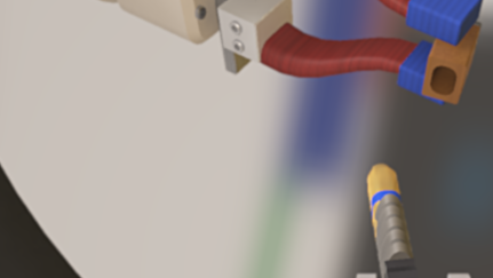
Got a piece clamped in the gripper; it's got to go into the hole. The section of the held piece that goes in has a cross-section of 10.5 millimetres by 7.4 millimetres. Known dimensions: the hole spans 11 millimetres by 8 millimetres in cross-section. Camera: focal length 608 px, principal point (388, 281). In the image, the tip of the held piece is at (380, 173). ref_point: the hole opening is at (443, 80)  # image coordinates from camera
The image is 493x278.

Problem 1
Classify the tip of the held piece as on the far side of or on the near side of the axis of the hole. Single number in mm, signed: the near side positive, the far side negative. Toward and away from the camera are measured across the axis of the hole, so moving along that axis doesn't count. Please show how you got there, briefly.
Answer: Tip at (380, 173), hole at (443, 80)
Gap along the axis ≈ 49.9 mm
Pushed straight in, it lands at (427, 58)
Its miss has a component of 14.3 px to the near side
Scale that way ≈ 2.62 px/mm
Offset = 14.3 / 2.62 = 5.5 mm
So: 5.5

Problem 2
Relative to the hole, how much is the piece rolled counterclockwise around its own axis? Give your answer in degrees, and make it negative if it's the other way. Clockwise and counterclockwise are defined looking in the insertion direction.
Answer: 7

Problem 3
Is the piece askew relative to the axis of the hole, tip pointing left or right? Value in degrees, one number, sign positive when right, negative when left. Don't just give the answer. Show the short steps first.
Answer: Tip at (380, 173)
30 mm back along its center line: (395, 255)
If it were straight, that would be at (344, 261)
The difference has a component of 45.0 px right
At about 4.21 px/mm, that's 45.0 / 4.21 = 10.7 mm
Its rear end leans asin(10.7 / 30) = 21° that way, so its tip points left
So: -21

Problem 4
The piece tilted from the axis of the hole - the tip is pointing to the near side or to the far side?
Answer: far side
